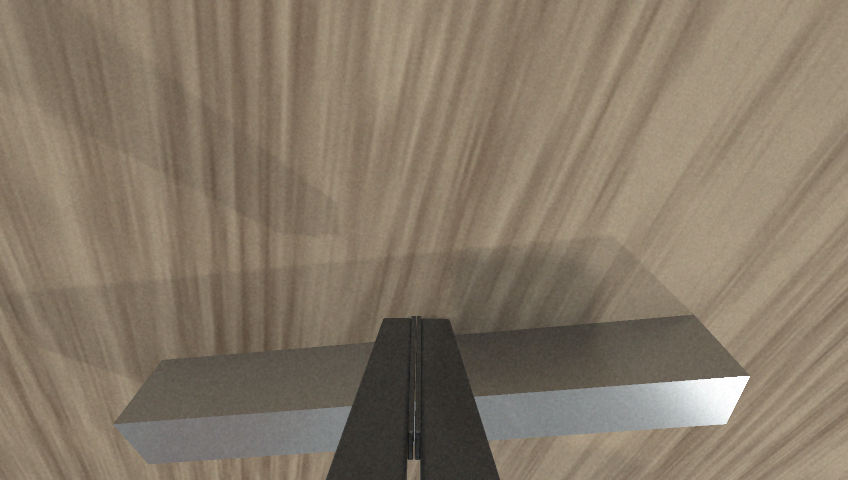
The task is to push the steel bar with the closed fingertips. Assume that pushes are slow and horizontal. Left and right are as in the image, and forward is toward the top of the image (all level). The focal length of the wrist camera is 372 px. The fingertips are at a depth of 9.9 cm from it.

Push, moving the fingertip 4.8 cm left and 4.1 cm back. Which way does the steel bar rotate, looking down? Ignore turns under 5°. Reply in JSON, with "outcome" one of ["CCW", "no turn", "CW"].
{"outcome": "CCW"}
